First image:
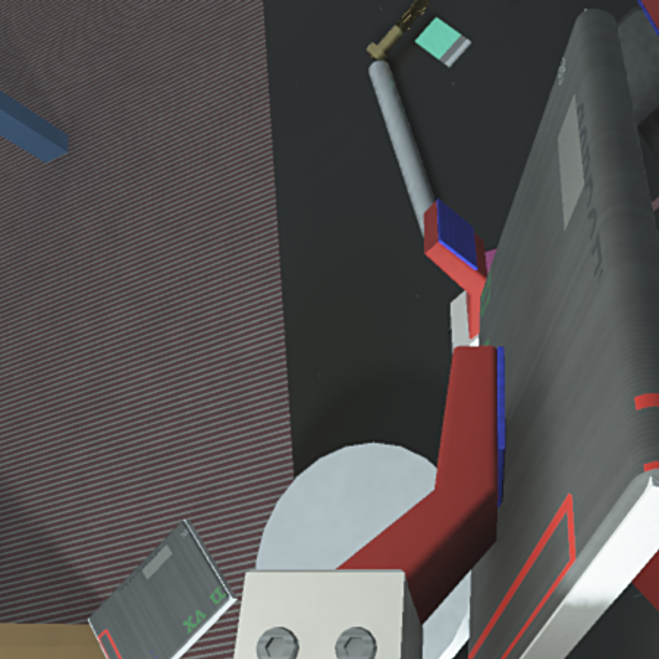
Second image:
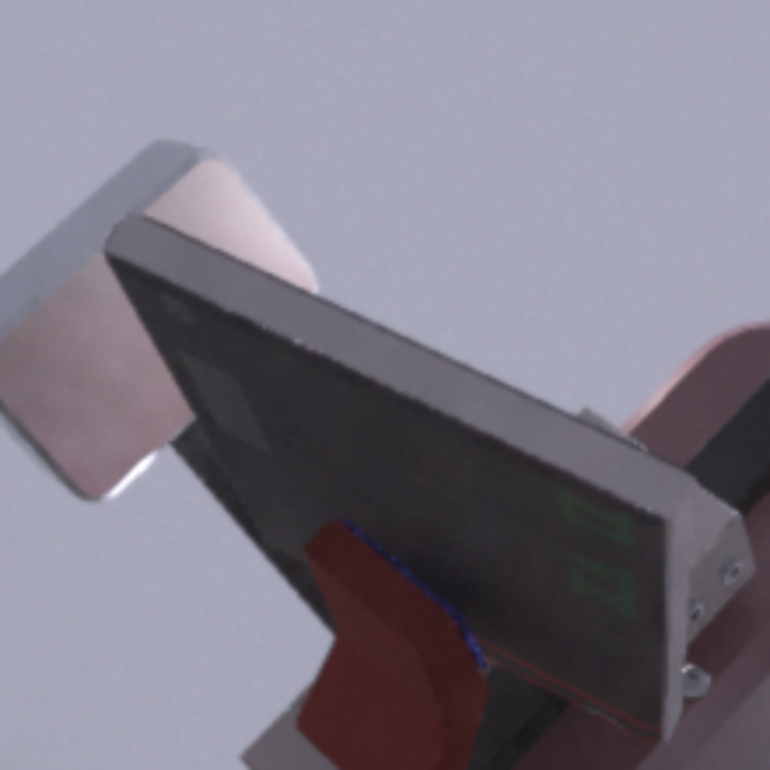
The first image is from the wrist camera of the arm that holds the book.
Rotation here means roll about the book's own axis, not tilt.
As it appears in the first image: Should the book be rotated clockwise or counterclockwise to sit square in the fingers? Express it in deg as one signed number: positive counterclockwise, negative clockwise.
15
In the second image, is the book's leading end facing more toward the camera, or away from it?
Toward
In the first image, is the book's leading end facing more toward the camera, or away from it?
Away
